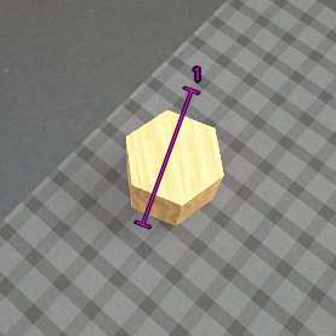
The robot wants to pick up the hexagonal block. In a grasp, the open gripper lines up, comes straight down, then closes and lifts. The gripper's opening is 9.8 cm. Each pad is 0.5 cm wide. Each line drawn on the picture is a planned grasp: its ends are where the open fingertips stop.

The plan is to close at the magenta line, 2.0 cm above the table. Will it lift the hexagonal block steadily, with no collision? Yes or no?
Yes
